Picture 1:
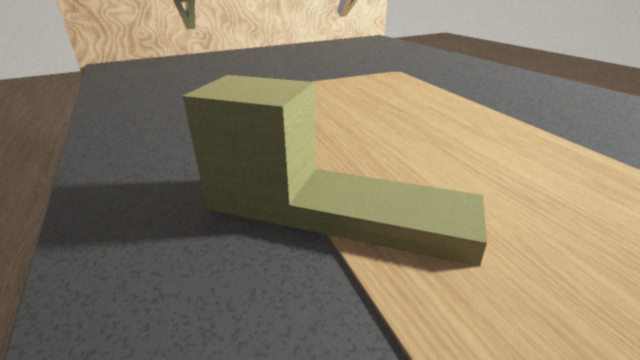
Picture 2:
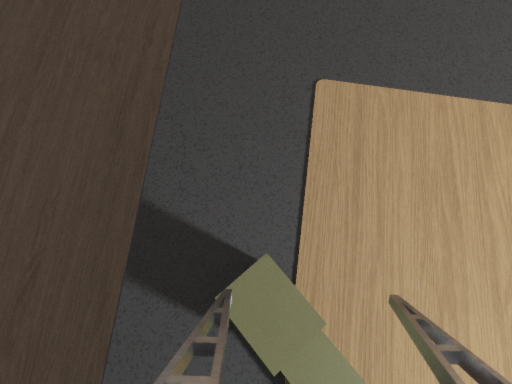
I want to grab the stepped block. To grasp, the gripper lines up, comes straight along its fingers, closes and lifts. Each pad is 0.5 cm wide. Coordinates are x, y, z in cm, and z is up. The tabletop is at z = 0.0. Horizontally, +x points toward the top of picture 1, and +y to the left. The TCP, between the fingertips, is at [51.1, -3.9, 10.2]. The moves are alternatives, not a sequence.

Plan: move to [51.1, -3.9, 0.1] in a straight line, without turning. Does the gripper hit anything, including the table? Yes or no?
Yes

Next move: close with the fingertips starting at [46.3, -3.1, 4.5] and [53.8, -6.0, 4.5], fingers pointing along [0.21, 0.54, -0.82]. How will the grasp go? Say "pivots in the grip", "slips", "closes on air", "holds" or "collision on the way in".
holds
